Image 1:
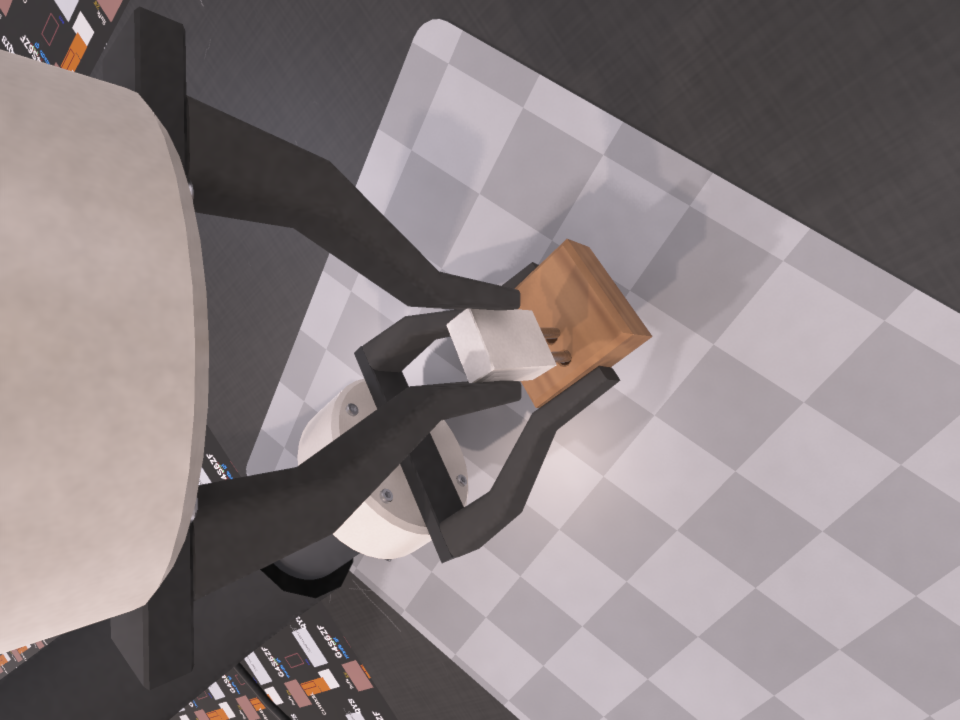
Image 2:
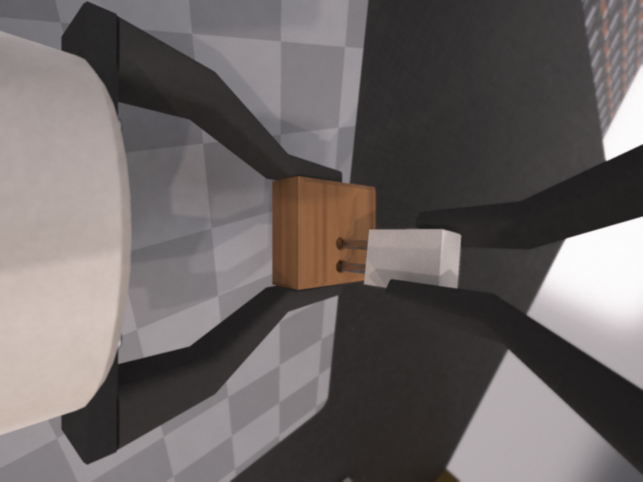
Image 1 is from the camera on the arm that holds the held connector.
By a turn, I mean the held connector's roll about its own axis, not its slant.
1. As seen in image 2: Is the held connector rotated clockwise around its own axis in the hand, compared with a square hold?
no
